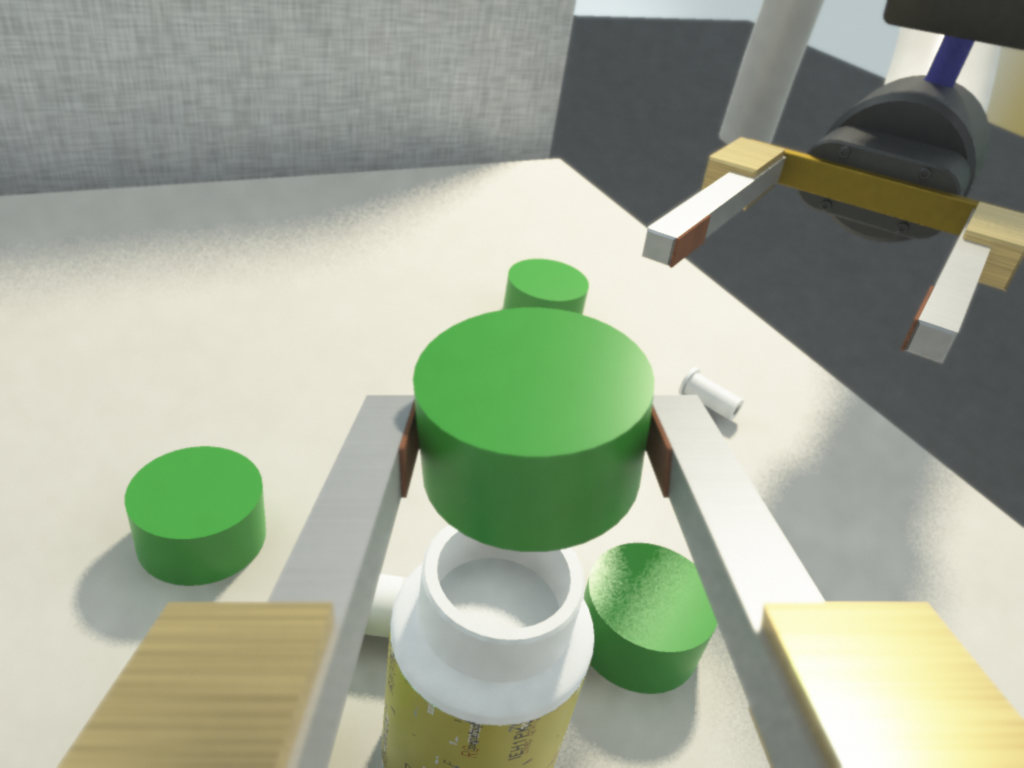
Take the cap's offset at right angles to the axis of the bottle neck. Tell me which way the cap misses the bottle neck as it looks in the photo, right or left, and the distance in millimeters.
Right, 1 millimeter
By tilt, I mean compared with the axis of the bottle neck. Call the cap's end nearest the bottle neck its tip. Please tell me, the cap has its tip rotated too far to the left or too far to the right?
Too far to the right.
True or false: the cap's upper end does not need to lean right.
false
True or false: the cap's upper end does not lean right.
true
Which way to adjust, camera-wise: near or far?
Far.
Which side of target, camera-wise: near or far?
Near.
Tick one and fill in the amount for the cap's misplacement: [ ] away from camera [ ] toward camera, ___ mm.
Toward camera, 4 mm
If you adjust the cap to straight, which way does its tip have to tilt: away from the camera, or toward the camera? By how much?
Toward the camera, 2.4 degrees
